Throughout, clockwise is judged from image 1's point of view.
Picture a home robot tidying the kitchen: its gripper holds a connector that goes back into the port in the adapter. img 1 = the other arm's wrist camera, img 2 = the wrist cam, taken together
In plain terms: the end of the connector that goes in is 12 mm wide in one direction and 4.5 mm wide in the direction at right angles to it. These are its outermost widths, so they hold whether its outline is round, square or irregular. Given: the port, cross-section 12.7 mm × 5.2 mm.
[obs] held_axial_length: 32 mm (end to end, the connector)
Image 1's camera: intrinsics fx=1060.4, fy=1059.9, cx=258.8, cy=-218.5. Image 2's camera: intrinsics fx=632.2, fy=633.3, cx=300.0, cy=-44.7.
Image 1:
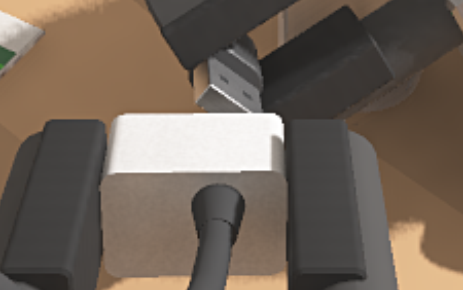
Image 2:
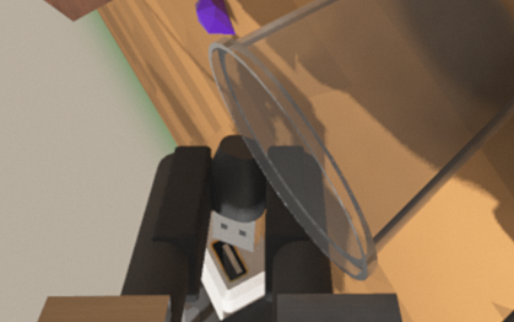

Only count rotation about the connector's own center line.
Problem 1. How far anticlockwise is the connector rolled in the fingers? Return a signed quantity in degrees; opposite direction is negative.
+21
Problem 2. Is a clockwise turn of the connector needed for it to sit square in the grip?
Yes
